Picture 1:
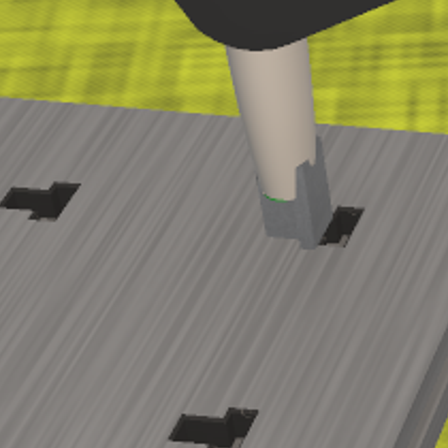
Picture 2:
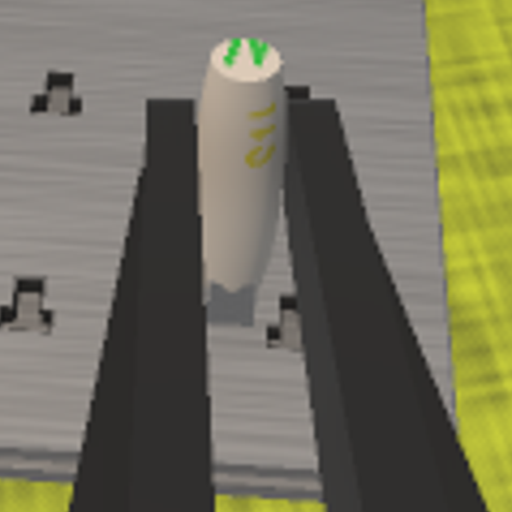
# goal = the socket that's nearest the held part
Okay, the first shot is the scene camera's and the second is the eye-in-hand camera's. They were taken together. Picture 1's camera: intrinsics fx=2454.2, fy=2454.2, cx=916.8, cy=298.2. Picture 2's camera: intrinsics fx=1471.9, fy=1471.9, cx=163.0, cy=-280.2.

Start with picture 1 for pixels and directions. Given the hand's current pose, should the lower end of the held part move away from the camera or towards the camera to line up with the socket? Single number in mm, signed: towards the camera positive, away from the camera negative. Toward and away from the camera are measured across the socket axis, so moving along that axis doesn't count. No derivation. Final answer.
-6
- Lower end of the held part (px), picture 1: (297, 232)
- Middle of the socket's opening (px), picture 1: (322, 224)
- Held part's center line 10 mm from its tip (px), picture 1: (280, 126)
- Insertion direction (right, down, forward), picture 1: [-0.02, 0.80, 0.60]
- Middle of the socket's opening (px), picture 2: (295, 322)
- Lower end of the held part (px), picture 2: (230, 303)
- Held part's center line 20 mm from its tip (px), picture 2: (237, 192)
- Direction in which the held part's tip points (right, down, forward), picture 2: [0.00, 0.75, 0.66]
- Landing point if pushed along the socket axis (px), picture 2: (229, 323)
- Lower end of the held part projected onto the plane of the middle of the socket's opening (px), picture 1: (304, 271)
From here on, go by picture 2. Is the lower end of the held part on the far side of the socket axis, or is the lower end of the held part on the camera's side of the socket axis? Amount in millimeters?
1 mm to the camera's side
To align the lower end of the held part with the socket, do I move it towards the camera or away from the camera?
Away
